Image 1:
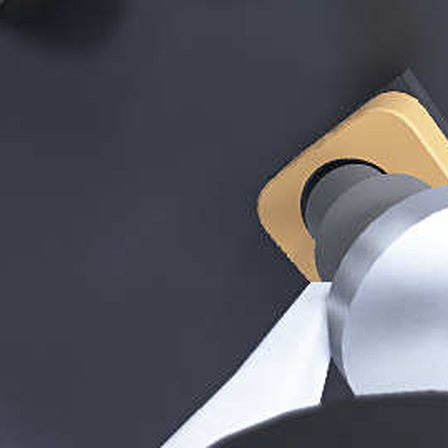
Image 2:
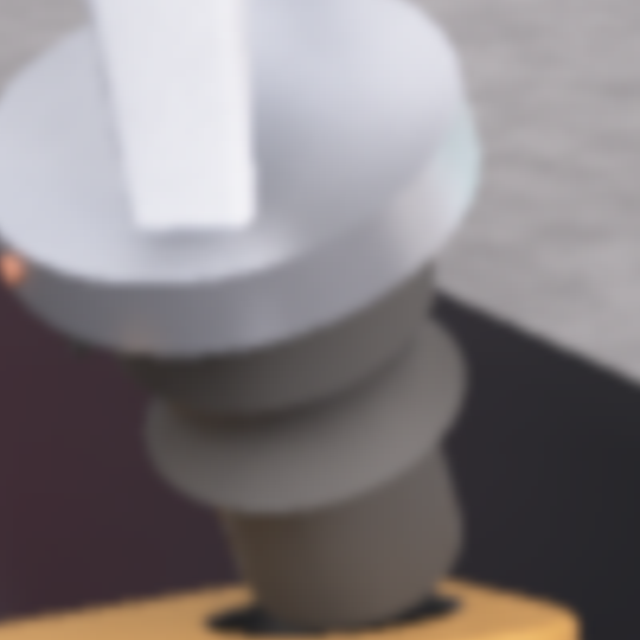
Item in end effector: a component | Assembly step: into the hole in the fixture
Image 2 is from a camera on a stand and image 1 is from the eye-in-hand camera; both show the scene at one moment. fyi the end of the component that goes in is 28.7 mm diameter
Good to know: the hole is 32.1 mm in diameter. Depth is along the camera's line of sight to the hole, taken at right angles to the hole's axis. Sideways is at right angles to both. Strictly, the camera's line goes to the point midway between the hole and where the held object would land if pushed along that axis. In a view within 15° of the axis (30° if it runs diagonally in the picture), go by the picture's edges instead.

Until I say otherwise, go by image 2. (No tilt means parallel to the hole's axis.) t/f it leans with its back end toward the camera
true

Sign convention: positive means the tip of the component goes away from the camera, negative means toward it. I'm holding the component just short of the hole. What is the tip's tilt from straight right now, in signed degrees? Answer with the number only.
32

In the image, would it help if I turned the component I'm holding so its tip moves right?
No

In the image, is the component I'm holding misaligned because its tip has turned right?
Yes

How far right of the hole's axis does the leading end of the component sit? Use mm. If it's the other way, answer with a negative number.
3.2

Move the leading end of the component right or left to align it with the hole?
Left
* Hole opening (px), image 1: (352, 210)
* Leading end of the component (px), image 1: (349, 208)
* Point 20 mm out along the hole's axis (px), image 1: (338, 233)
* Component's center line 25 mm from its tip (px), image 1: (383, 241)
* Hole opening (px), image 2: (333, 613)
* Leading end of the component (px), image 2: (353, 555)
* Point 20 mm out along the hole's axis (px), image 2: (319, 458)
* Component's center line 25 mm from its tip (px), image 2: (307, 407)
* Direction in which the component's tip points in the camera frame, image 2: [0.11, 0.67, 0.74]
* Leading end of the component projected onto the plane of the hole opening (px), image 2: (358, 613)
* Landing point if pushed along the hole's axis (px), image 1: (354, 200)
